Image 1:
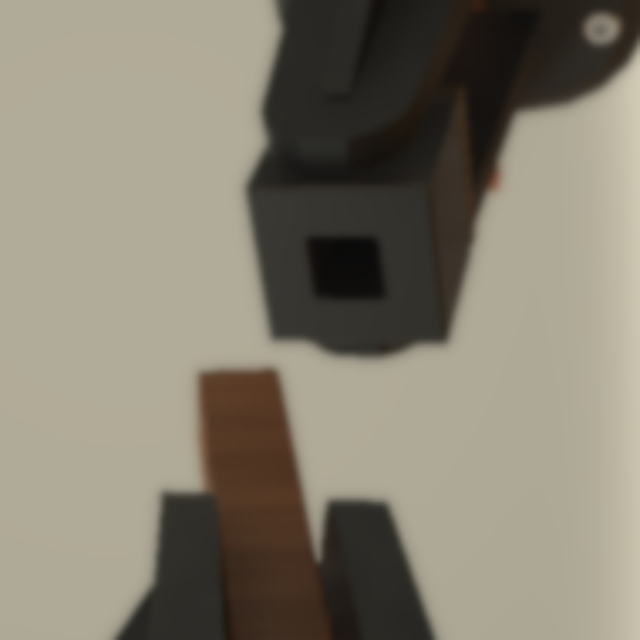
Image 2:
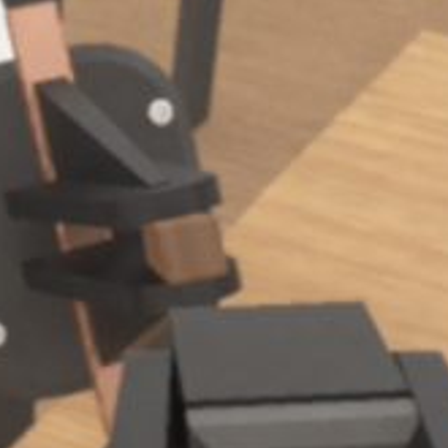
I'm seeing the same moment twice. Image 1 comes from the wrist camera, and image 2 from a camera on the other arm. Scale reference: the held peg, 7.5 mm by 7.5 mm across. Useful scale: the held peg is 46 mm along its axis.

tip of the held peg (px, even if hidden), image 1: (237, 400)
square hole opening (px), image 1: (345, 268)
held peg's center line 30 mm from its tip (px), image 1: (272, 629)
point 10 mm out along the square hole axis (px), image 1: (326, 320)
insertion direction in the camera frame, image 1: [0.31, -0.51, 0.80]
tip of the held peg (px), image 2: (194, 250)
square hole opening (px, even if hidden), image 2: (264, 390)
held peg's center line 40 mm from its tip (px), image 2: (170, 239)
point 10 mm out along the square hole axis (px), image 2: (251, 346)
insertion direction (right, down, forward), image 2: [0.10, 0.32, -0.94]
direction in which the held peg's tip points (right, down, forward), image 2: [0.10, -0.02, -1.00]
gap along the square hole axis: 29.9 mm
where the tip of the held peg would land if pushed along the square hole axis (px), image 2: (221, 362)
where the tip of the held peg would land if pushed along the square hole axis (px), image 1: (309, 232)

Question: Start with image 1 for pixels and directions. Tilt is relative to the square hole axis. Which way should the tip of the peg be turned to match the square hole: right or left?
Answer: Right

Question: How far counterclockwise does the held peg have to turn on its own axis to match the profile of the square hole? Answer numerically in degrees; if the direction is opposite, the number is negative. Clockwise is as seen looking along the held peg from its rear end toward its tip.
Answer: +9

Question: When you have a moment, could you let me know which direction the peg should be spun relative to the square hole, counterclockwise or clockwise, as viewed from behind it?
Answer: Counterclockwise

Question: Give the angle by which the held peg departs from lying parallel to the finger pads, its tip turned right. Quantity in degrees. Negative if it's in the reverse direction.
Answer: -4

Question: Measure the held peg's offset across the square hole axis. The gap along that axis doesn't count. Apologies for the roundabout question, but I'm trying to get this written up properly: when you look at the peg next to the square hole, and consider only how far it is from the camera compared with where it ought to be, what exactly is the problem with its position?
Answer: It's too close to the camera

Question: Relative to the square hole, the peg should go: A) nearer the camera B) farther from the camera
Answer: B

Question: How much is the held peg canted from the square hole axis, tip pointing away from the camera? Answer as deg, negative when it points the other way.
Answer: +9

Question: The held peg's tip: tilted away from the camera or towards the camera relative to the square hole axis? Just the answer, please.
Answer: away
